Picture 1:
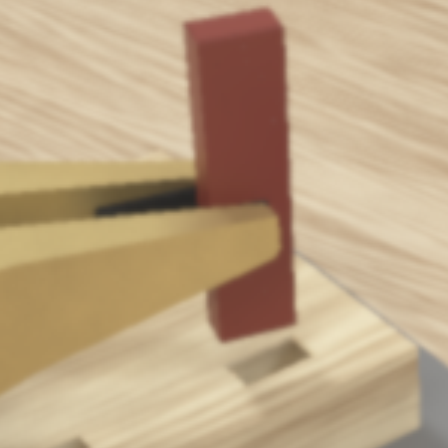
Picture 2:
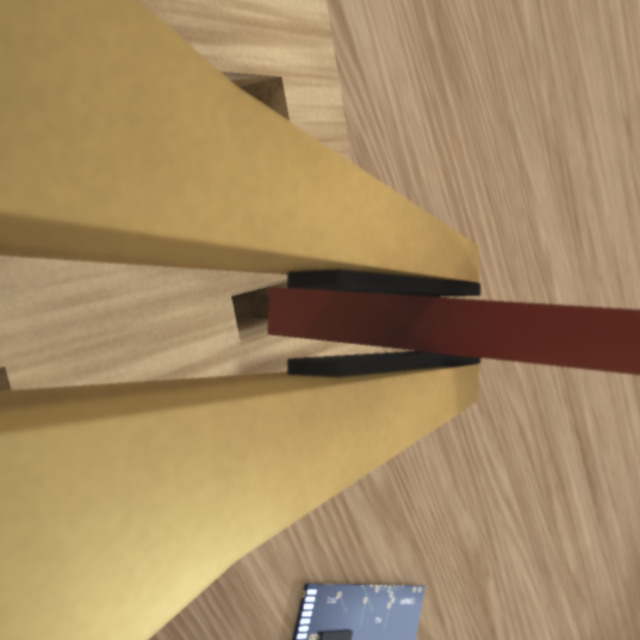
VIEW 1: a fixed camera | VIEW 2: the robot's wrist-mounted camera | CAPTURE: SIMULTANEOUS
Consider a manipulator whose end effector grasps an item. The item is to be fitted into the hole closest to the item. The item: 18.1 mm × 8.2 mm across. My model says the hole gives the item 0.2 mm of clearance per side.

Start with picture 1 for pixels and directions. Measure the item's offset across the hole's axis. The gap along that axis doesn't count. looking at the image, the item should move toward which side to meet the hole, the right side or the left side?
the right side
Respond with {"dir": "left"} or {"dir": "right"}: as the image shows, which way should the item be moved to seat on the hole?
{"dir": "right"}
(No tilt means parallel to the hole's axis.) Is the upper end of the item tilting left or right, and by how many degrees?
Right, 2 degrees
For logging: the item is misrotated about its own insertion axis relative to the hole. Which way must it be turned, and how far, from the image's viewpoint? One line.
counterclockwise 14 degrees
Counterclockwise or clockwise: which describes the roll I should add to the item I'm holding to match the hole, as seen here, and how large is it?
Counterclockwise, 14°.
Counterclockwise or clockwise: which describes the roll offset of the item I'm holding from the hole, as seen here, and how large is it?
Clockwise, 14°.
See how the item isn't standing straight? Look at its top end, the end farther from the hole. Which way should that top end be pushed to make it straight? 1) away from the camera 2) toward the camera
1
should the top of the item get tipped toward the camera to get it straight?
no
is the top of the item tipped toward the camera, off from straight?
yes
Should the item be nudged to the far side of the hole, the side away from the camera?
Yes
